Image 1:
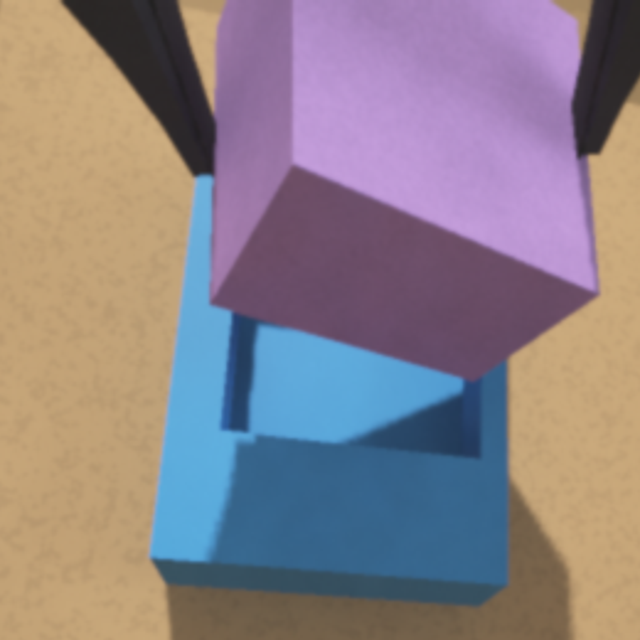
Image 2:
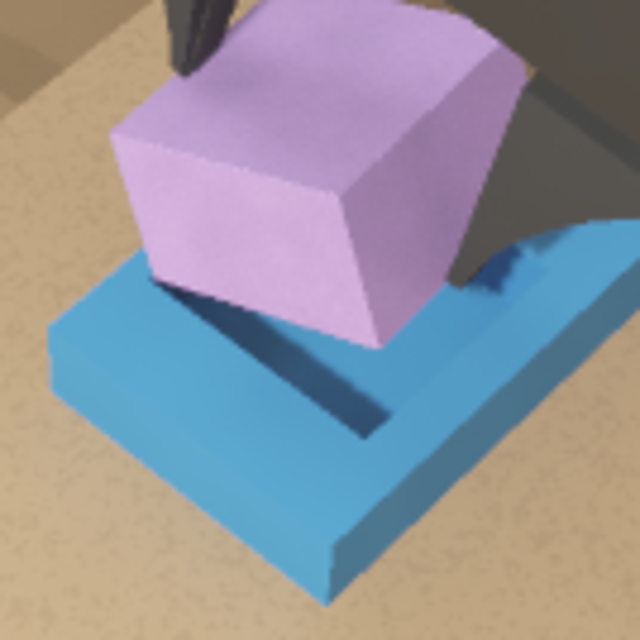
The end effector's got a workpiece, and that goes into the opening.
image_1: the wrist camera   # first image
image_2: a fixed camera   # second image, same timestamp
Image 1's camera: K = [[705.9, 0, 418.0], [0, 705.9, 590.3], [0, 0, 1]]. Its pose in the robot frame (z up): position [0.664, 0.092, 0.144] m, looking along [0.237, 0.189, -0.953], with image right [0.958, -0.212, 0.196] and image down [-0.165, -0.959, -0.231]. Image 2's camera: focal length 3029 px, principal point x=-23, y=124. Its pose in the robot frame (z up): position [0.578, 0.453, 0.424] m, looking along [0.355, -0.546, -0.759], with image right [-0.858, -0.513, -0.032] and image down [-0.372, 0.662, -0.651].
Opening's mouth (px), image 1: x=361, y=329
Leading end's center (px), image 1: x=353, y=217
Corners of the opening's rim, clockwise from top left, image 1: x=243, y=202, x=482, y=243, x=481, y=459, x=219, y=430
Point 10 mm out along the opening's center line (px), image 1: x=368, y=295
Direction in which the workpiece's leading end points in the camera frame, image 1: [-0.54, 0.17, 0.82]
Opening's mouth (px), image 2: x=348, y=274
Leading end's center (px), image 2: x=350, y=229
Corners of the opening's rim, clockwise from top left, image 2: x=147, y=278, x=332, y=122, x=549, y=270, x=365, y=440
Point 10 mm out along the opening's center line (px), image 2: x=351, y=236
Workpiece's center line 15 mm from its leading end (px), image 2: x=330, y=153
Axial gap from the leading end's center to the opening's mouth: 21 mm
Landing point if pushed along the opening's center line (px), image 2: x=342, y=308
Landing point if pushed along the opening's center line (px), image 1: x=341, y=298
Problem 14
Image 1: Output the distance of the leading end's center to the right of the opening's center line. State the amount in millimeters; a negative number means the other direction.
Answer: -4
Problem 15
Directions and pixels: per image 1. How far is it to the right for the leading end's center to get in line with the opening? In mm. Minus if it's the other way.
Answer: 4
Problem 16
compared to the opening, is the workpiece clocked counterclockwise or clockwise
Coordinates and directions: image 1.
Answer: counterclockwise
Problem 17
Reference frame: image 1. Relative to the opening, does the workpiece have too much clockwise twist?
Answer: No.
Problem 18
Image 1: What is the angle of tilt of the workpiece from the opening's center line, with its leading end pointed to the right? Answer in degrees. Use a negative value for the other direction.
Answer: -22
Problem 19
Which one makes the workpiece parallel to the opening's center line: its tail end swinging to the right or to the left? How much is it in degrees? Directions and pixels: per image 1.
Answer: 22° left
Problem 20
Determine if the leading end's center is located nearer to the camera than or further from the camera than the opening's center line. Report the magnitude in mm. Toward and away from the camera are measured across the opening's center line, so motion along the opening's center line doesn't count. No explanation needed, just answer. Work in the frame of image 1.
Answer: 6 mm further
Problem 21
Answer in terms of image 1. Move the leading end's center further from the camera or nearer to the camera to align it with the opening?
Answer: Nearer
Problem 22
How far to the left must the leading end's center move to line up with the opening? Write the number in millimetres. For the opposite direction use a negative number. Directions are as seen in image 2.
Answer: 0
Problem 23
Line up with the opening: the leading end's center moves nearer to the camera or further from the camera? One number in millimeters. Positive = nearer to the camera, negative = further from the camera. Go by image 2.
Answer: -7
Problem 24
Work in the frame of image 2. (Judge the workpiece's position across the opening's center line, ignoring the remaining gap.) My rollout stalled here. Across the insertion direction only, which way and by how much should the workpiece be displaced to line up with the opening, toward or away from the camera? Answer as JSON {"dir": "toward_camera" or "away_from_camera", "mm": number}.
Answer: {"dir": "away_from_camera", "mm": 7}
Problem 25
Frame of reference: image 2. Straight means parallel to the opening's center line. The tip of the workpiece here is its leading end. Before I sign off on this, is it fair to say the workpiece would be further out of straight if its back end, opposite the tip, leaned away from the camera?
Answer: Yes
